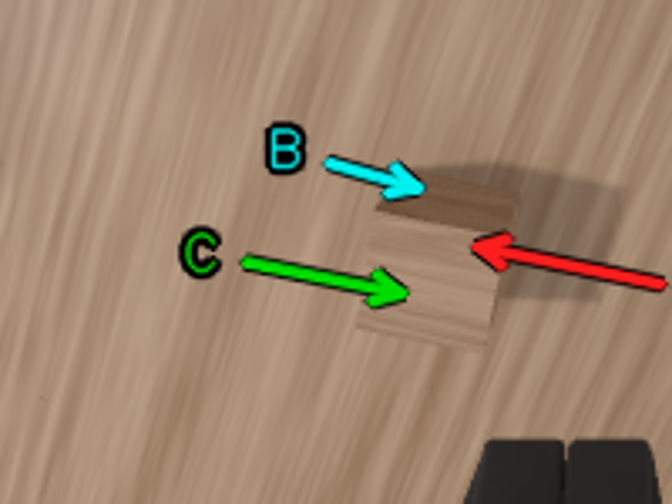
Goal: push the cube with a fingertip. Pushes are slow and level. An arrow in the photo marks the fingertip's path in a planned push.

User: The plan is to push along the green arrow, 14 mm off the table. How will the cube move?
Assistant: It slides, and turns counterclockwise by about 30° (seen from above).
